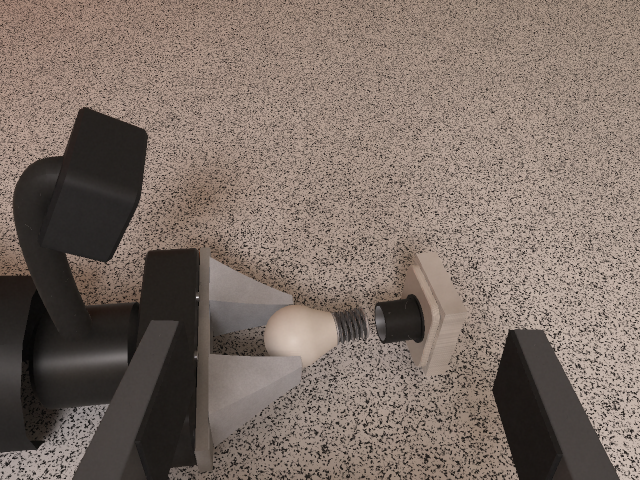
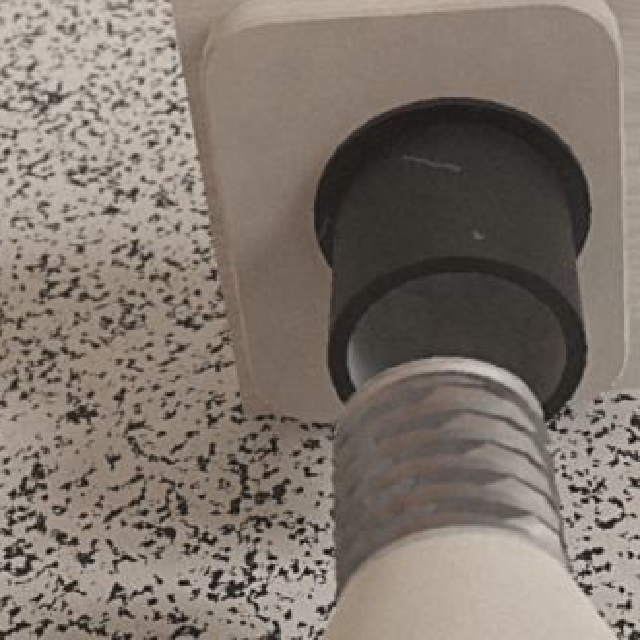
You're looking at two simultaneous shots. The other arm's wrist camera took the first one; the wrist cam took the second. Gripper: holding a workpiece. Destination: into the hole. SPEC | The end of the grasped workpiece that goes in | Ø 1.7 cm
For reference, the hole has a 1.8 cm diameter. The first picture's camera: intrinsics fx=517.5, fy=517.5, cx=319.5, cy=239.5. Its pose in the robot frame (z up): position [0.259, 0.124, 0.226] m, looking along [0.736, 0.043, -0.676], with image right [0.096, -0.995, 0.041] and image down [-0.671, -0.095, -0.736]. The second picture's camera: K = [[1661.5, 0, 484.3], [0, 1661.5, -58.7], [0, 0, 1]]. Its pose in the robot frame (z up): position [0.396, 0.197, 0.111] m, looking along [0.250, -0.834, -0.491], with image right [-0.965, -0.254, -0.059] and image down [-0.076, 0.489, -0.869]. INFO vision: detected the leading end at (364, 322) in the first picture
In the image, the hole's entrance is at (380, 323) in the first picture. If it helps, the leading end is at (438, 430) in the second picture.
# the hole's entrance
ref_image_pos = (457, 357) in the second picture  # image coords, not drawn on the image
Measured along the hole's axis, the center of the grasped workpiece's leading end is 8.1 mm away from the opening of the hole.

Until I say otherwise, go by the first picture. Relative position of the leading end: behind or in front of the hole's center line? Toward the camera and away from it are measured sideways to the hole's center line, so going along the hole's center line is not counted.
Behind

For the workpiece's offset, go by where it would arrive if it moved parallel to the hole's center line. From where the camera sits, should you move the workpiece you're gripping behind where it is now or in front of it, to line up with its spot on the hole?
In front

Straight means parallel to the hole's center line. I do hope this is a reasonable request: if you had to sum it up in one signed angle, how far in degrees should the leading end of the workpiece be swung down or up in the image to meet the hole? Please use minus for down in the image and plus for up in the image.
-4°

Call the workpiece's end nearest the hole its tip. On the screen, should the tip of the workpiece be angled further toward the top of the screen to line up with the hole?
No

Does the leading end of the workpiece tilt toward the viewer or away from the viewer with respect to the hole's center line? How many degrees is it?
Away, 1°
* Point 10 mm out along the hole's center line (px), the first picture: (361, 325)
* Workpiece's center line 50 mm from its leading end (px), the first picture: (269, 341)
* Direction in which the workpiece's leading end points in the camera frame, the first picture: [0.97, -0.16, 0.20]
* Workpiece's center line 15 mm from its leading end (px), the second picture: (454, 593)
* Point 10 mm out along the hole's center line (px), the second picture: (460, 449)
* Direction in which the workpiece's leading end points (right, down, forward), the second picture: [-0.10, -0.51, 0.86]
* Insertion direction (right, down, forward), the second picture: [-0.04, -0.49, 0.87]
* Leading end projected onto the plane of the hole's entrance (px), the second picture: (437, 357)
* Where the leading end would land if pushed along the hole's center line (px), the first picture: (379, 320)
